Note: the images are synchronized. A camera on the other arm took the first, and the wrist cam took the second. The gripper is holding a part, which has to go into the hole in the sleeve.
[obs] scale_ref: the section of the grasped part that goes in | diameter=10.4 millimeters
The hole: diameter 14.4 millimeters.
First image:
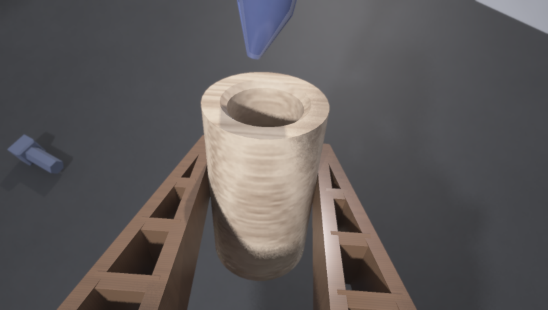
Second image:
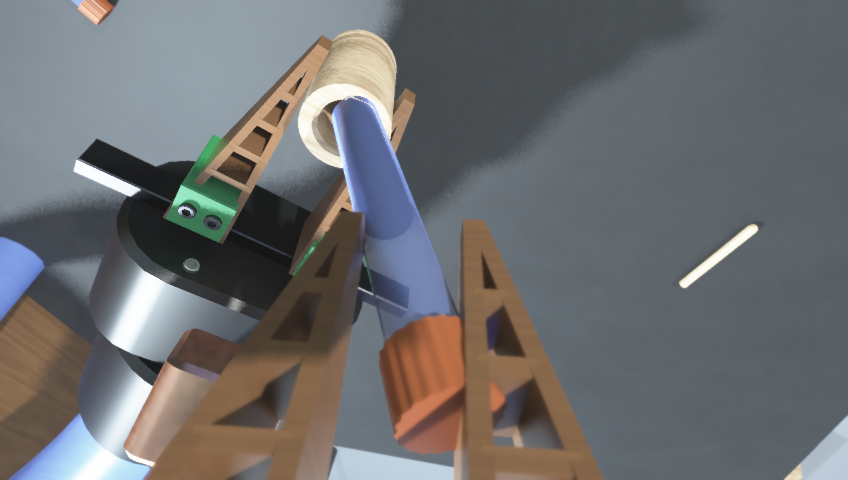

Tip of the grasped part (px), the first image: (253, 56)
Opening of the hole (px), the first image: (265, 101)
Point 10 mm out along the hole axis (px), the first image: (267, 48)
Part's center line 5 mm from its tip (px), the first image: (259, 31)
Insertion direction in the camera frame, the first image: [-0.05, 0.77, 0.64]
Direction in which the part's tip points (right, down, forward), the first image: [-0.25, 0.81, 0.54]
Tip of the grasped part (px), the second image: (350, 100)
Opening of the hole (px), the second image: (345, 128)
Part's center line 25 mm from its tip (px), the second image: (366, 152)
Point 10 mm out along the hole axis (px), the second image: (340, 147)
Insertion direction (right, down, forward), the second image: [-0.01, -0.62, 0.78]
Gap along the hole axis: 4.4 mm
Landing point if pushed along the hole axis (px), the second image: (351, 93)
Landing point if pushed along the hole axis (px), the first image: (253, 76)
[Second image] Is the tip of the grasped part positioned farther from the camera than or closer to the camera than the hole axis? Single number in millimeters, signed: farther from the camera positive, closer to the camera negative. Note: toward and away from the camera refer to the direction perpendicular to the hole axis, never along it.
-9.7
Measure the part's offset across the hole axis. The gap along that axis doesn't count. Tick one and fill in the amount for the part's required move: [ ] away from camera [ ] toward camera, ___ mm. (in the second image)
Away from camera, 9.7 mm
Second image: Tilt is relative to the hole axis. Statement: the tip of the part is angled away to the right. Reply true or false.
false
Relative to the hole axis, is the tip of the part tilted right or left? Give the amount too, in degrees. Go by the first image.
12° left
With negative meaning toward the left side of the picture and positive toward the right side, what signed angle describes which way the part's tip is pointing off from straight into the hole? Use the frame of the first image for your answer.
-12°
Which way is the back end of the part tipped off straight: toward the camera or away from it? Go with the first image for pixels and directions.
The back end is tipped away from the camera.
